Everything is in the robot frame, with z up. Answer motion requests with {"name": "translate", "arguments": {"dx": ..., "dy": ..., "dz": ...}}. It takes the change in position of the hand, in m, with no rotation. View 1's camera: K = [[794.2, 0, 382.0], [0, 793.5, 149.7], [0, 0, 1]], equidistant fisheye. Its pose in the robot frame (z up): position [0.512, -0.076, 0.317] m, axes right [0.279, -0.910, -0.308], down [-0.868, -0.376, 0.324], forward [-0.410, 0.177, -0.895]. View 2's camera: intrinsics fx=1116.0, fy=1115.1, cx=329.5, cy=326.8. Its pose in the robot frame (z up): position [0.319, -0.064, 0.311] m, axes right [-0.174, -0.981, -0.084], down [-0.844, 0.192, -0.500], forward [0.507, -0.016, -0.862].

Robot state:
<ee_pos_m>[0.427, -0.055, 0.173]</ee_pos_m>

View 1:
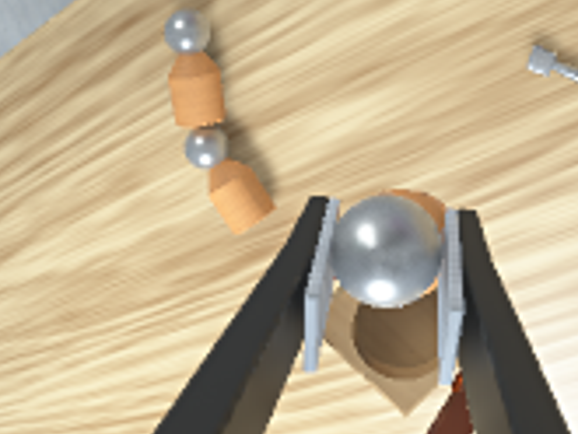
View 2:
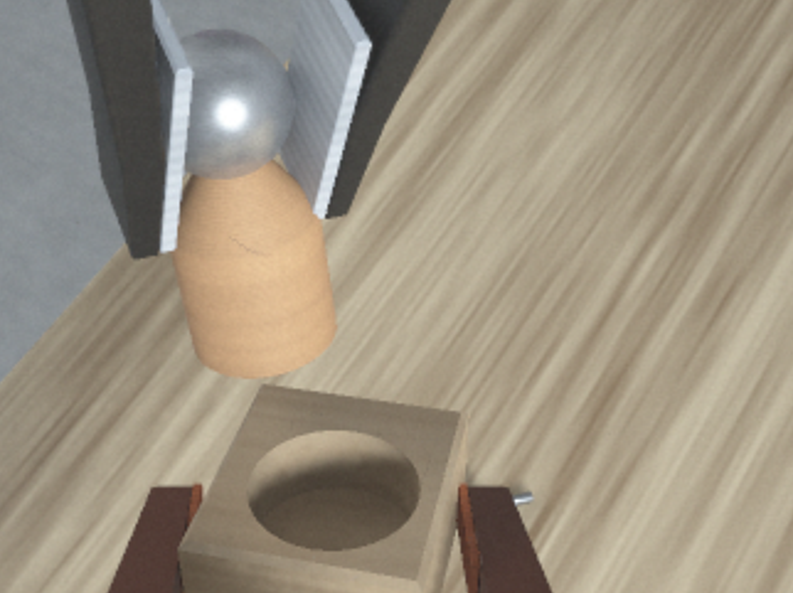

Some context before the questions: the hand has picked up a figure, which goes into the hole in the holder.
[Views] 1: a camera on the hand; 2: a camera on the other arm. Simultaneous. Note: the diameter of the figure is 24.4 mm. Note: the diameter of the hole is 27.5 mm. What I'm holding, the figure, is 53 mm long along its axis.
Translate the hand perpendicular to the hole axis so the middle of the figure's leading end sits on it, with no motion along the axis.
{"name": "translate", "arguments": {"dx": -0.023, "dy": -0.008, "dz": 0.009}}
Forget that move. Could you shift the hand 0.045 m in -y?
{"name": "translate", "arguments": {"dx": 0.000, "dy": -0.045, "dz": 0.000}}
